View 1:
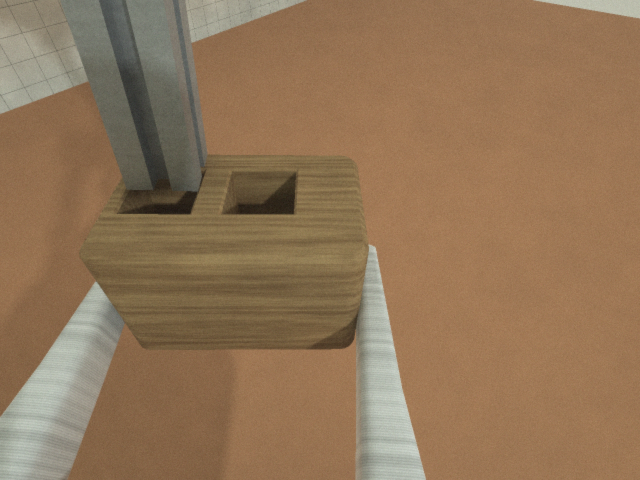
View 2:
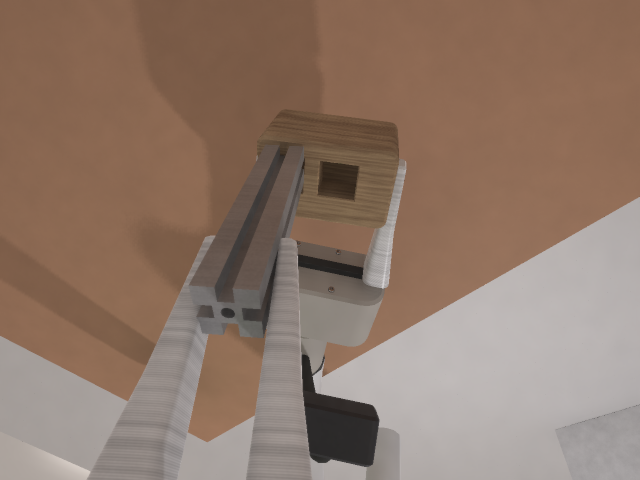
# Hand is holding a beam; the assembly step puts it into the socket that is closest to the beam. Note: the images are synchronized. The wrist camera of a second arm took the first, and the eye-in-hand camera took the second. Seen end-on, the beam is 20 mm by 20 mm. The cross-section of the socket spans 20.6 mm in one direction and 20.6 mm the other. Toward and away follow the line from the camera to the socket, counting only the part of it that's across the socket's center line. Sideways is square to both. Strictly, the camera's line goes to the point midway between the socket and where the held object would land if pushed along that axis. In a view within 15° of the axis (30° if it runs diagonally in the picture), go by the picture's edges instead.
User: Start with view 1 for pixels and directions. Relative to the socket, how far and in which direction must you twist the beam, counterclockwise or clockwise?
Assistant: Twist it 3° clockwise.

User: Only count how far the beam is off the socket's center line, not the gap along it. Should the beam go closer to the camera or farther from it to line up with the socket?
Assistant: Closer

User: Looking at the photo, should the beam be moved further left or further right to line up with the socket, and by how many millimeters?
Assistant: Further left, 3.8 mm

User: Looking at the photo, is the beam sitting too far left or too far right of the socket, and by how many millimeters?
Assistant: Too far right, 3.8 mm

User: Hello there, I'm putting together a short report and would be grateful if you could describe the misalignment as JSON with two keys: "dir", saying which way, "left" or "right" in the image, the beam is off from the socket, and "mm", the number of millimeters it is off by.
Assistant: {"dir": "right", "mm": 3.8}

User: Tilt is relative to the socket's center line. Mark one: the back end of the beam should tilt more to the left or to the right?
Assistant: left
